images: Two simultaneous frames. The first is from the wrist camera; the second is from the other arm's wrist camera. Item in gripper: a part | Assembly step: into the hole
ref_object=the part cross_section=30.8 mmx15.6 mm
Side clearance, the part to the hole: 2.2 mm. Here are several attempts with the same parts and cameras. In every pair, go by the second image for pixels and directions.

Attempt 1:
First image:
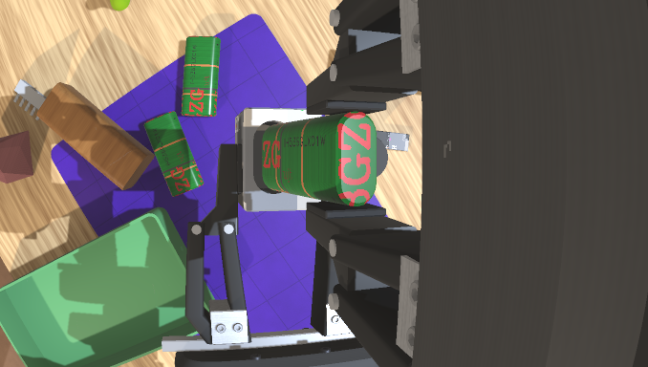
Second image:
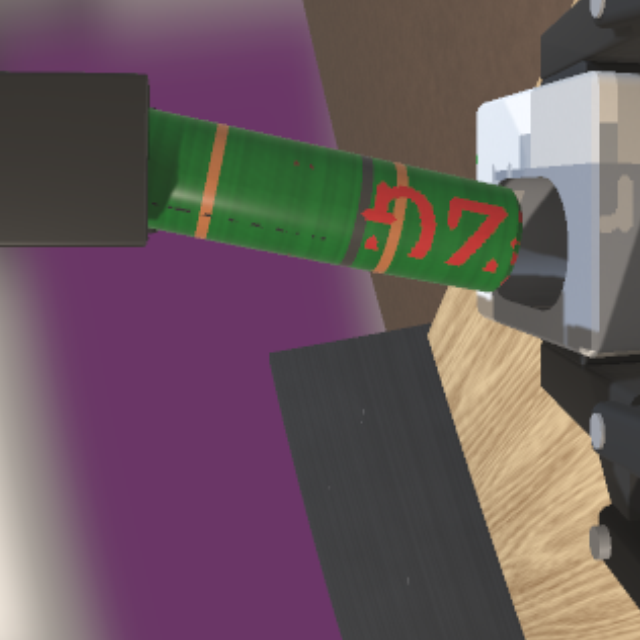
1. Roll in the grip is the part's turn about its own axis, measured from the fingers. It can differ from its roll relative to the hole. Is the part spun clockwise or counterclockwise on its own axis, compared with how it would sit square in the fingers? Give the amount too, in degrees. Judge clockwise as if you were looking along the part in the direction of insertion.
0°
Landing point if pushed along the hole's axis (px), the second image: [522, 238]
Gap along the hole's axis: 6 mm

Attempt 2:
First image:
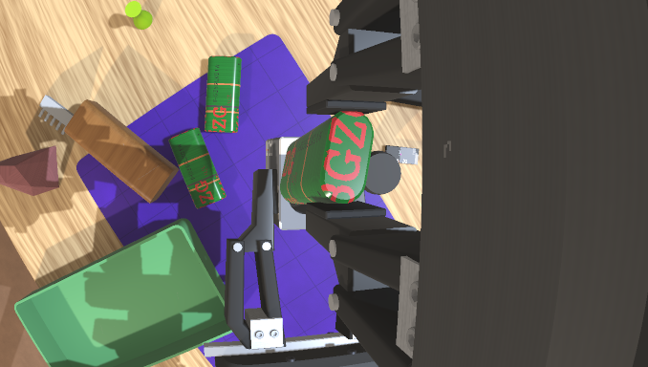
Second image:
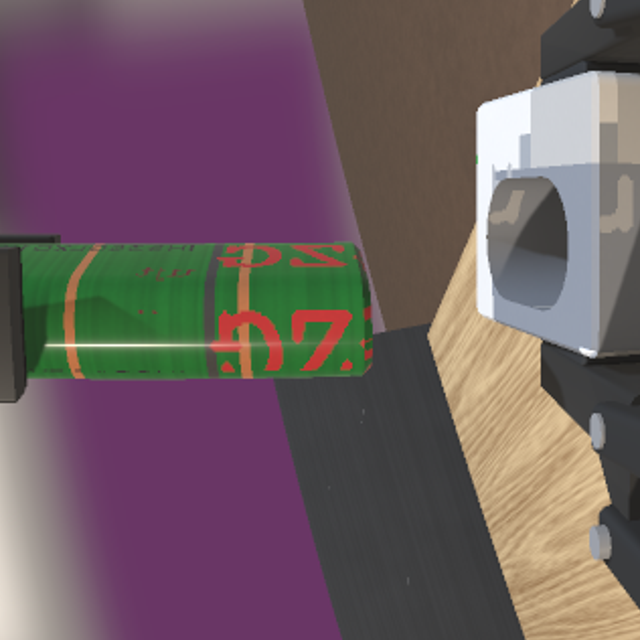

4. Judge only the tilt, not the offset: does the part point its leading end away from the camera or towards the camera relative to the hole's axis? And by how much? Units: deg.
7° towards

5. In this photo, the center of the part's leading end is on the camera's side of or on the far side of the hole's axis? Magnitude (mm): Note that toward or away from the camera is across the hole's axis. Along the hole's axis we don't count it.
7 mm to the far side

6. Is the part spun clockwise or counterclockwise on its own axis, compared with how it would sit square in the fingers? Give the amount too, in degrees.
13° clockwise
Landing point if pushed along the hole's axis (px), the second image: [508, 300]
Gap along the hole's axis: 24 mm

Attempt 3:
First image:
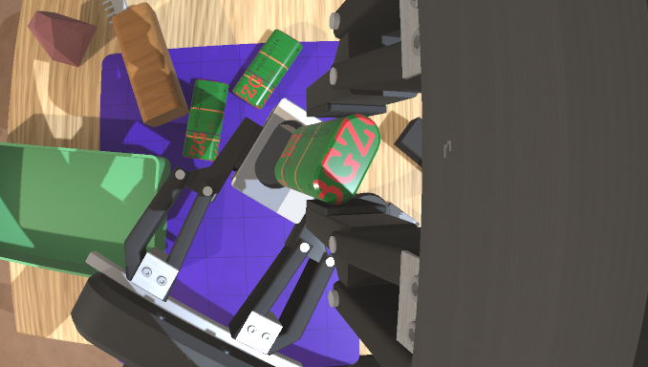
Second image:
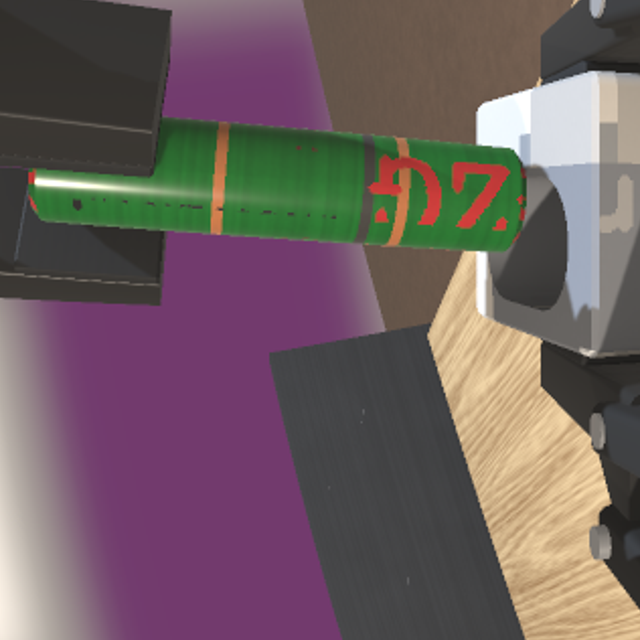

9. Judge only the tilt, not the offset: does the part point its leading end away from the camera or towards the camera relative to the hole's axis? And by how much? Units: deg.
2° towards

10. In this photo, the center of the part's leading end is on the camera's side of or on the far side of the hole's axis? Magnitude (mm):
2 mm to the far side

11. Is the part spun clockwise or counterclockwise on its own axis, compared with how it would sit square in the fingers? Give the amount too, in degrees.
29° clockwise
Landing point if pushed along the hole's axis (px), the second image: [517, 202]
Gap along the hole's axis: 3 mm

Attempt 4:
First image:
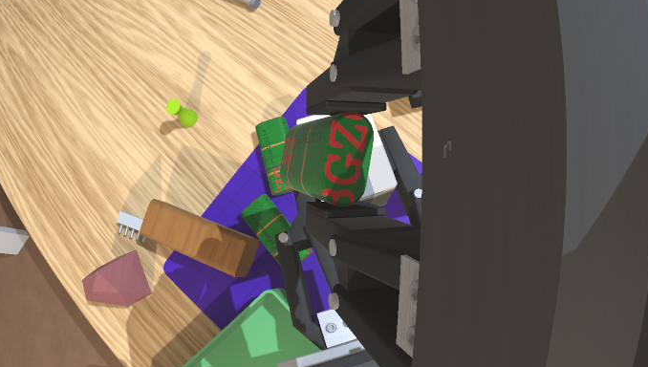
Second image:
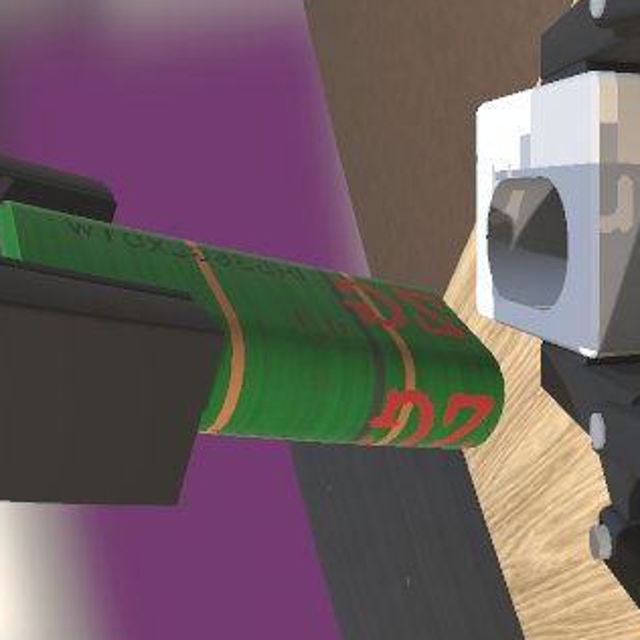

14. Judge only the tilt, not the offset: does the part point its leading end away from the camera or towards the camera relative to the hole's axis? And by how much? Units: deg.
24° away

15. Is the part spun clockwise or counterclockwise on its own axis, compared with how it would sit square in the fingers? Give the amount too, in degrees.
10° clockwise
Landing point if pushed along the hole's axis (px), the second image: [524, 361]
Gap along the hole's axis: 12 mm

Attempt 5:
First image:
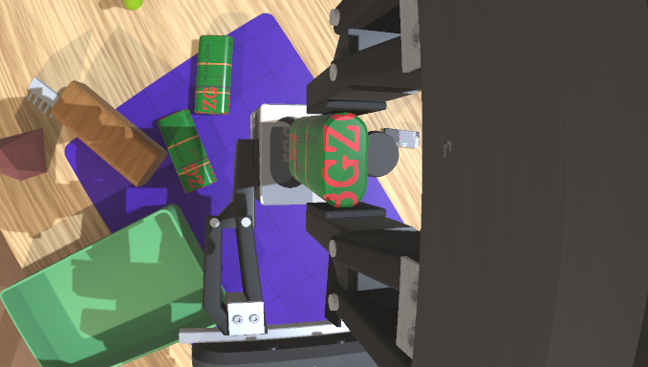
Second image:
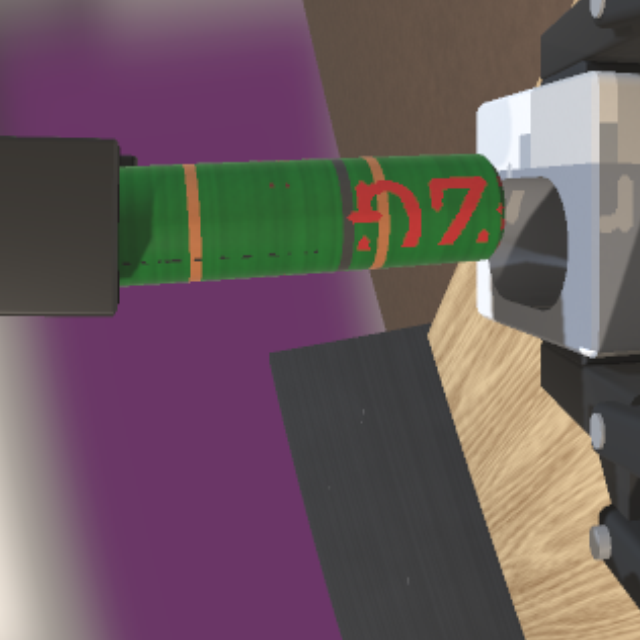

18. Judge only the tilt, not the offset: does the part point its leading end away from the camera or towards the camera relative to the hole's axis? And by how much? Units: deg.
3° away

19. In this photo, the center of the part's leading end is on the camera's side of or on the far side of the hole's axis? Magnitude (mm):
1 mm to the far side

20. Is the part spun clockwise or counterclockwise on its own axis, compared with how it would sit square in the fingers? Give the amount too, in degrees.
0°
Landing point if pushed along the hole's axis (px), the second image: [519, 206]
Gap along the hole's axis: 8 mm
